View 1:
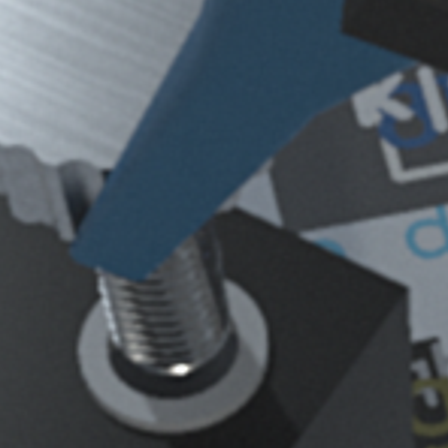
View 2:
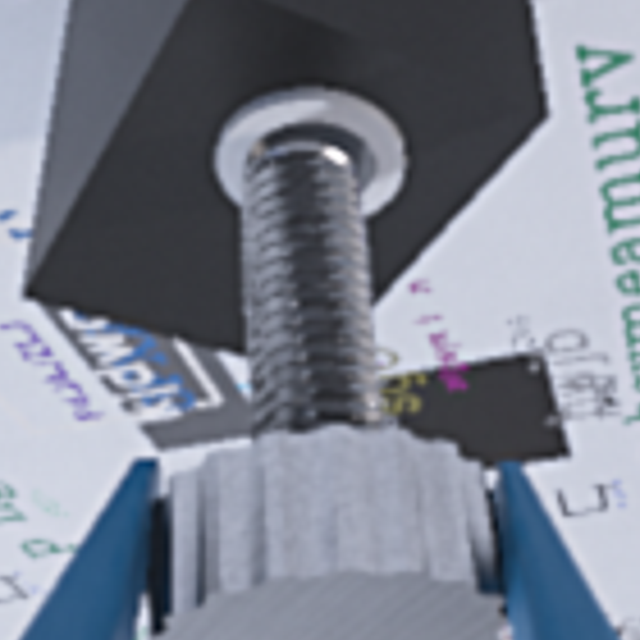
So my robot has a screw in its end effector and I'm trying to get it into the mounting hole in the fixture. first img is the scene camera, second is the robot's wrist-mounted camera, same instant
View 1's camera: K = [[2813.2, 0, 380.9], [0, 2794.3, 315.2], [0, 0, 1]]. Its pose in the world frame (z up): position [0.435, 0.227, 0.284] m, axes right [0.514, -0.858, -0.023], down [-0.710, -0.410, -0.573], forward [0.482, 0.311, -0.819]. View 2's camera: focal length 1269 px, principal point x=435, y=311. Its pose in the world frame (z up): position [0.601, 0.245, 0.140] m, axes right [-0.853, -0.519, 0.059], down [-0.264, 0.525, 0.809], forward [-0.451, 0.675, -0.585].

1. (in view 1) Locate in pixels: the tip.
x=172, y=326
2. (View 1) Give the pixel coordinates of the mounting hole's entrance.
x=173, y=344
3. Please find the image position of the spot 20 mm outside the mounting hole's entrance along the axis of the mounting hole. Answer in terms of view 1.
x=155, y=225
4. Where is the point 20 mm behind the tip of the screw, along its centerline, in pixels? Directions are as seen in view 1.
x=149, y=214
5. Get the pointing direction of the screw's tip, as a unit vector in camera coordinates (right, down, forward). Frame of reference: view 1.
[0.05, 0.53, 0.85]
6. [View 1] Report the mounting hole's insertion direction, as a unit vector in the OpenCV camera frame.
[0.02, 0.57, 0.82]
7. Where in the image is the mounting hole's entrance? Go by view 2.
x=311, y=167
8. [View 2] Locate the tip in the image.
x=300, y=179
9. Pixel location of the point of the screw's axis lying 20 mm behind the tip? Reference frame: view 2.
x=311, y=346
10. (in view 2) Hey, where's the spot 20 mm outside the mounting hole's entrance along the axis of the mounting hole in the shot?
x=311, y=329
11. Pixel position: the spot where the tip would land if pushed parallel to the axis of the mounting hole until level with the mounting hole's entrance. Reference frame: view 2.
x=300, y=167
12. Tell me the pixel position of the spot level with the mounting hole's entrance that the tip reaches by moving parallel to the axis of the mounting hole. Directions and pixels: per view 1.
x=174, y=335
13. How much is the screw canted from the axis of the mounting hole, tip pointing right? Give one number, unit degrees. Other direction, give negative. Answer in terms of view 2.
-3.1
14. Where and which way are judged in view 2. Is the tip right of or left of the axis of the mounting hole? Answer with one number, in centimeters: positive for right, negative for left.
-0.11
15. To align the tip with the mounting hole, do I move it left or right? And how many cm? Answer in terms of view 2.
0.11 cm right
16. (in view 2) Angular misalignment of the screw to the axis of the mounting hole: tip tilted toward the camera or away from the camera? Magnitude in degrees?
1.1° toward
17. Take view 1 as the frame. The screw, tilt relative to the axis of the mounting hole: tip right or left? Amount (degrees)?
1.9° right
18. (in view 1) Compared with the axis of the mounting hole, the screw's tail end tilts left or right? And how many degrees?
1.9° left
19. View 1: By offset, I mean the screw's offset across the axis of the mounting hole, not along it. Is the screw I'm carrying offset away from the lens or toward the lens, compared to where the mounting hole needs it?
It's offset away from the lens.
